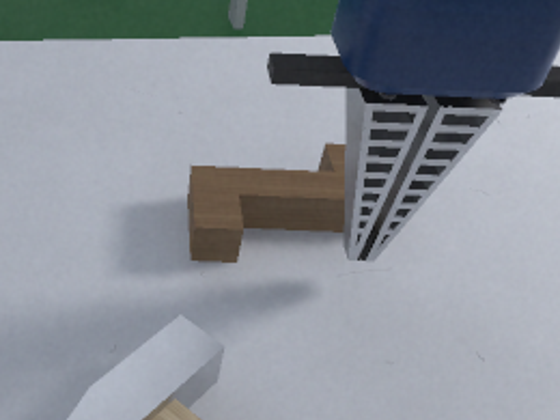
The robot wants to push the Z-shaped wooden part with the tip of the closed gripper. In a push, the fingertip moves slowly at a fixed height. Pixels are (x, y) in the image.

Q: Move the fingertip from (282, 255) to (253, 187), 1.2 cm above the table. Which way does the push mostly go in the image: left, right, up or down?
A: up

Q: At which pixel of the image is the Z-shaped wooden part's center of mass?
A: (283, 199)

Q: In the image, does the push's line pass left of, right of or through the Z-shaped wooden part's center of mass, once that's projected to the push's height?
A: Left of it

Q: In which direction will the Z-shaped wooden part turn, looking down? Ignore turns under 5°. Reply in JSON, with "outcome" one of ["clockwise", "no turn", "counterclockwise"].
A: {"outcome": "clockwise"}
